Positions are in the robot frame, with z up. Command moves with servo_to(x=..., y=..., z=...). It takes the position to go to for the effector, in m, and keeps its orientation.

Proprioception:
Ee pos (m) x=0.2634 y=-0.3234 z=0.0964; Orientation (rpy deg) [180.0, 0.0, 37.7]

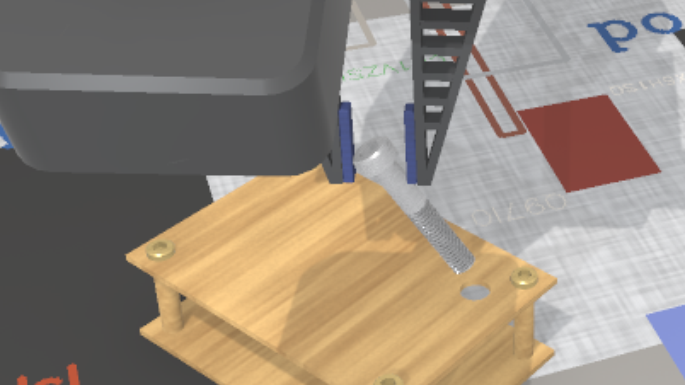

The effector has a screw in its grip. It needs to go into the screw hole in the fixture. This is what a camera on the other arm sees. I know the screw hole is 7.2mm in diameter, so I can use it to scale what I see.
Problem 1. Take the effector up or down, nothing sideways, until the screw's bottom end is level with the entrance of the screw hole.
servo_to(x=0.2634, y=-0.3234, z=0.0901)
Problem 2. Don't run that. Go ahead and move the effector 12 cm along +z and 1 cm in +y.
servo_to(x=0.2634, y=-0.3134, z=0.2164)
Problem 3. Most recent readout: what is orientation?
[180.0, 0.0, 37.7]
